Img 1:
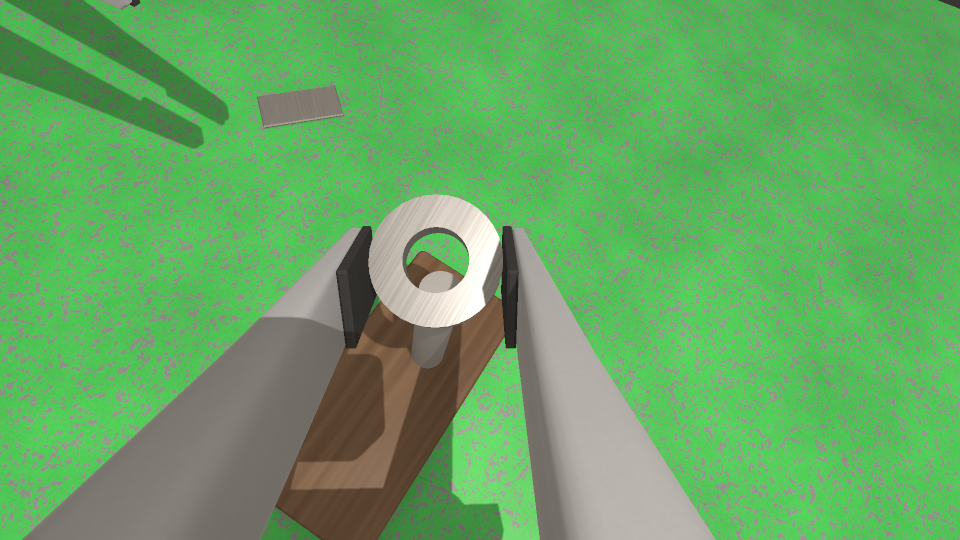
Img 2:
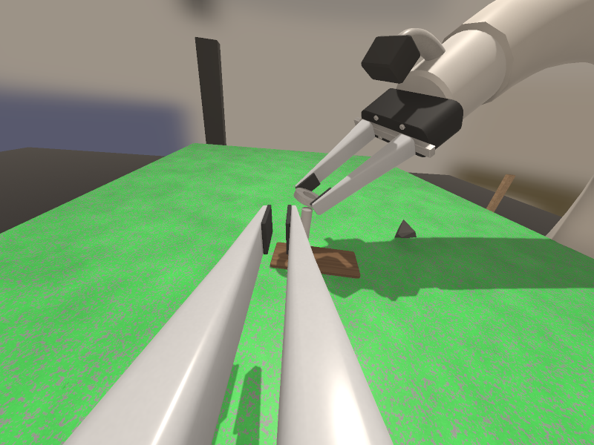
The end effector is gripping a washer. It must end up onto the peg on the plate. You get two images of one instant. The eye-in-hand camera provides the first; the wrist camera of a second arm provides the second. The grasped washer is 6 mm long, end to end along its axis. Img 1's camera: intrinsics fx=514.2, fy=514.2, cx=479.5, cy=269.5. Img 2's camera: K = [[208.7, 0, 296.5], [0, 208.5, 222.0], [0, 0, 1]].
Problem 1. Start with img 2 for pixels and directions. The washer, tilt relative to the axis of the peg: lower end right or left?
left

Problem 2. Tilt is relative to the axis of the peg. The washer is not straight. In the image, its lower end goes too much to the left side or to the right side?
left

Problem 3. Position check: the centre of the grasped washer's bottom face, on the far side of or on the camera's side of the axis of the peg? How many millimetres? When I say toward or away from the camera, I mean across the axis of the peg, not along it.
3 mm to the camera's side

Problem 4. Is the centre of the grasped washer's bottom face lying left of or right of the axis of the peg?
left

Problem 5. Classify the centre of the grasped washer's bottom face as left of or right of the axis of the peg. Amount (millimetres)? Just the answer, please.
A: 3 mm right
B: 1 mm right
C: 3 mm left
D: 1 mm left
D
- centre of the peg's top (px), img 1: [441, 291]
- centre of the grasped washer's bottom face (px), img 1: [438, 264]
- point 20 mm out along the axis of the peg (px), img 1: [448, 258]
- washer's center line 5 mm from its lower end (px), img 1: [436, 260]
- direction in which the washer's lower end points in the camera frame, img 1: [0.00, 0.15, 0.99]
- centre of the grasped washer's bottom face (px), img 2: [307, 200]
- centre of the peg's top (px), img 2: [307, 209]
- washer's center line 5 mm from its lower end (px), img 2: [309, 196]
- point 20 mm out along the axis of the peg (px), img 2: [309, 191]
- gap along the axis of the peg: 11 mm
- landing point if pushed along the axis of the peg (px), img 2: [305, 210]
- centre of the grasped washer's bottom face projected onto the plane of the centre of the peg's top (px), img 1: [434, 281]
